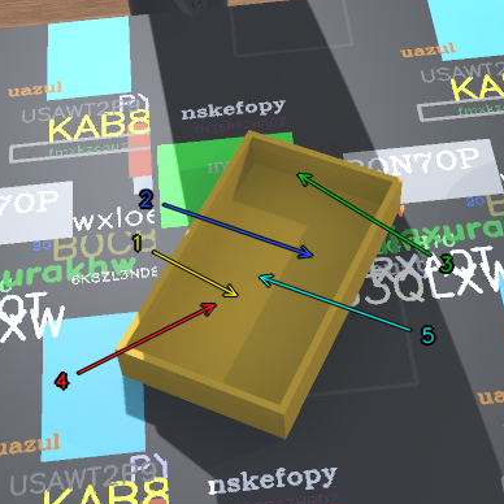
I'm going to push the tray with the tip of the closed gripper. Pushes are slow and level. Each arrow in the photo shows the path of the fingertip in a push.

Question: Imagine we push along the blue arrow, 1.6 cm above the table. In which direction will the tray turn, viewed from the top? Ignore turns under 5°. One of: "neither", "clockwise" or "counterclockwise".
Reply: clockwise
